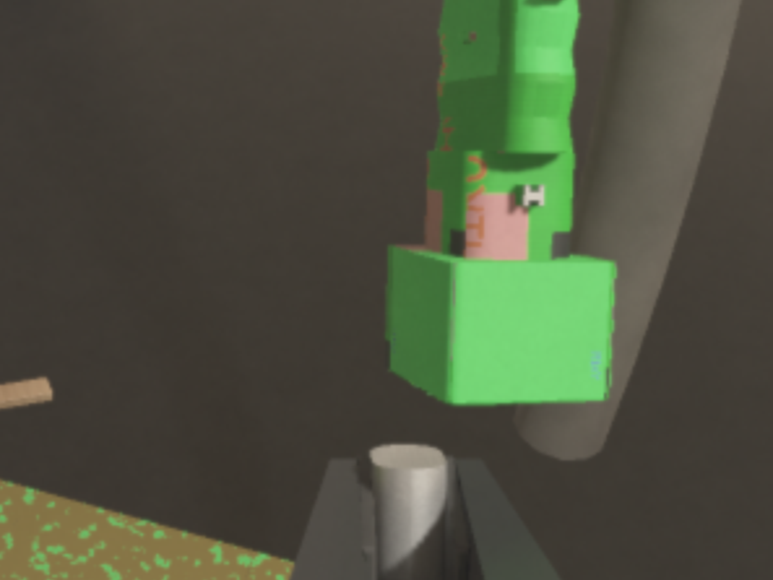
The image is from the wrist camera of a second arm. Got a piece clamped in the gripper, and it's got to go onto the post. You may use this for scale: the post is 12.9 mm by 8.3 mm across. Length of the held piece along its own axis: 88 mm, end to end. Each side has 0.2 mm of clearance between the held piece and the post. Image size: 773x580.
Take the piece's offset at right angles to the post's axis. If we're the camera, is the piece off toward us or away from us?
away from us

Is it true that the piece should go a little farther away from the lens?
No

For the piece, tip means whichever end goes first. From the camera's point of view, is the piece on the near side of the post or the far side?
The far side.

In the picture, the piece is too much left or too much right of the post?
Too much right

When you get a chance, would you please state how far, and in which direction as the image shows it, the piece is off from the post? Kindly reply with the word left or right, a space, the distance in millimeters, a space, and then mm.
right 9 mm
